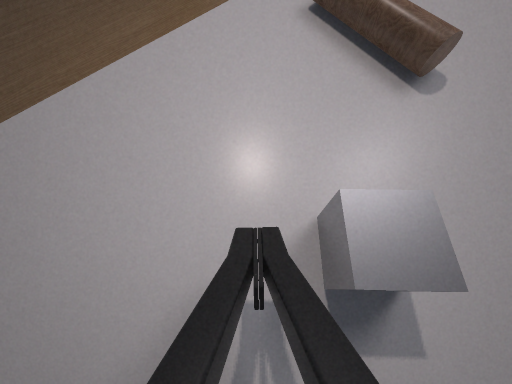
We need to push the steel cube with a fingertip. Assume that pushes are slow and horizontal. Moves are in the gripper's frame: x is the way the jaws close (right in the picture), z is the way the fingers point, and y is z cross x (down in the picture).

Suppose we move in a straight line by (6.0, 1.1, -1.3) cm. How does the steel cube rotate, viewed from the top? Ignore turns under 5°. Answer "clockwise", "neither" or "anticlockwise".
anticlockwise

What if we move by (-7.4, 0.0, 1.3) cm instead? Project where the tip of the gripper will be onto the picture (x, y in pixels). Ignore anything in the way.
(125, 226)

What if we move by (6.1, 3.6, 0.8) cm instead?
(357, 274)

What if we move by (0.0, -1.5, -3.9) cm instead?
(258, 277)
